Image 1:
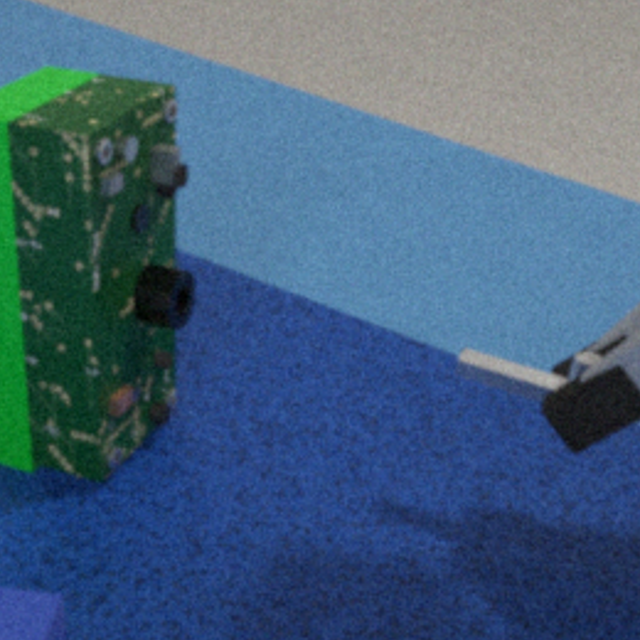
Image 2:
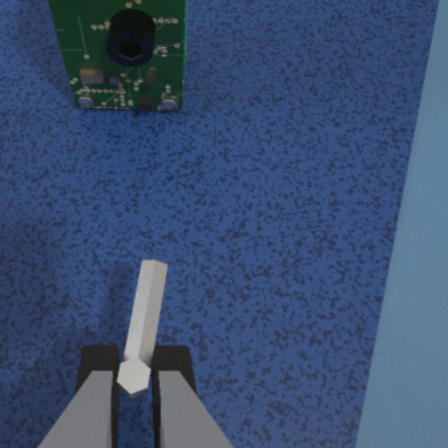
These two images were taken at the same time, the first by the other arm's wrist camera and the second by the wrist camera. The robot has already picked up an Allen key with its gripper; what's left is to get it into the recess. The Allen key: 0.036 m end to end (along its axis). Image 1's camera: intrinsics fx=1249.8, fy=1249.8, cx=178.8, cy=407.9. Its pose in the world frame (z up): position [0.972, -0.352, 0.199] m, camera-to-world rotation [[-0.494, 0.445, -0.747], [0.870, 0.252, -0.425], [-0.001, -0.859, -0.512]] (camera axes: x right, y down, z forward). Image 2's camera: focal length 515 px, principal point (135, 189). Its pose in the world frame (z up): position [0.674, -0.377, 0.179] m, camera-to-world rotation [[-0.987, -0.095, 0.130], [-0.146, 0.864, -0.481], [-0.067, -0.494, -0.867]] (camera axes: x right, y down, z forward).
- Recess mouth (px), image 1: (182, 300)
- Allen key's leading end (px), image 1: (460, 361)
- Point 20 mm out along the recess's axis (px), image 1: (249, 315)
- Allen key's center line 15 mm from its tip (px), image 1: (515, 378)
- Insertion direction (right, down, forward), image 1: [-0.90, -0.23, 0.38]
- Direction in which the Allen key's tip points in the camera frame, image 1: [-0.85, -0.31, 0.43]
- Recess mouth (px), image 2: (129, 50)
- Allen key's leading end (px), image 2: (155, 263)
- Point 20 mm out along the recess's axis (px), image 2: (123, 95)
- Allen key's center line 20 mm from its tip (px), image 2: (142, 333)
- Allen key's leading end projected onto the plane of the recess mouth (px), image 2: (170, 67)
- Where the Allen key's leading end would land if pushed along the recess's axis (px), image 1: (204, 306)
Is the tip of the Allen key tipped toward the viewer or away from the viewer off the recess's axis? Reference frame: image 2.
Toward
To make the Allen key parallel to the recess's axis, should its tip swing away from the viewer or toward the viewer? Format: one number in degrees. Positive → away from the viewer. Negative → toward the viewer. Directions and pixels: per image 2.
3
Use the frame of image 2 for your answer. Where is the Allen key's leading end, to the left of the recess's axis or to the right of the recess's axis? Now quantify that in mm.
15 mm right
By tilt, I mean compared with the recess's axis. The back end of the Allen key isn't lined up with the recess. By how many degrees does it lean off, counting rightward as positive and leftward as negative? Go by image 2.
-5°
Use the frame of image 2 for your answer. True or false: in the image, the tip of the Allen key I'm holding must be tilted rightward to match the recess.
False
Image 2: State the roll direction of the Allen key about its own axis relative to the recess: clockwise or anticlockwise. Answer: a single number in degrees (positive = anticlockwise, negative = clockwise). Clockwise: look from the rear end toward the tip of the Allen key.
-4
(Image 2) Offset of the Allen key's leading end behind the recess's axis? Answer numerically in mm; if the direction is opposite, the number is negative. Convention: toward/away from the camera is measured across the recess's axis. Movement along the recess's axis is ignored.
6
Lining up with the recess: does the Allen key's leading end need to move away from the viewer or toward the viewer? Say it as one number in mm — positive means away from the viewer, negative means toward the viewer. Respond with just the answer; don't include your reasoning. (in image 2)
-6
